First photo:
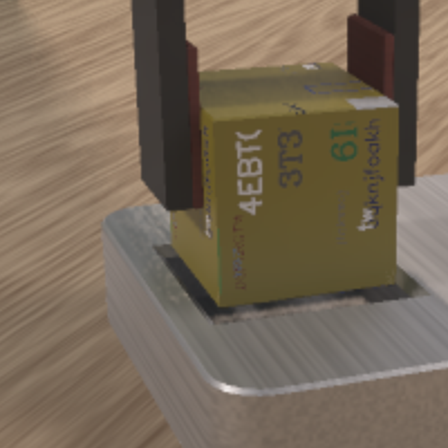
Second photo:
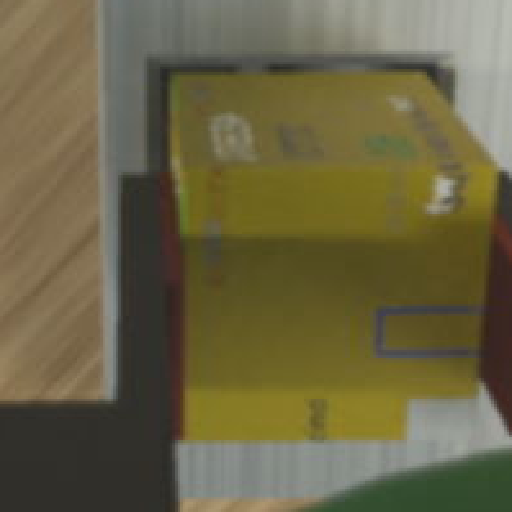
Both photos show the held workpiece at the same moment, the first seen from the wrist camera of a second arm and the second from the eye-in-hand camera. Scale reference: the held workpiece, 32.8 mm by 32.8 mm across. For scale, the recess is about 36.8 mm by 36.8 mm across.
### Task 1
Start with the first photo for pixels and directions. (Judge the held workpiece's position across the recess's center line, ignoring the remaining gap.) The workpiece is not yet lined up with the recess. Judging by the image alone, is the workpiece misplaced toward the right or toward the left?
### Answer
Toward the left

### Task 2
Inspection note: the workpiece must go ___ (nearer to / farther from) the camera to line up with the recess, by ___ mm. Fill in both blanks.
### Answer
Nearer to, 1 mm
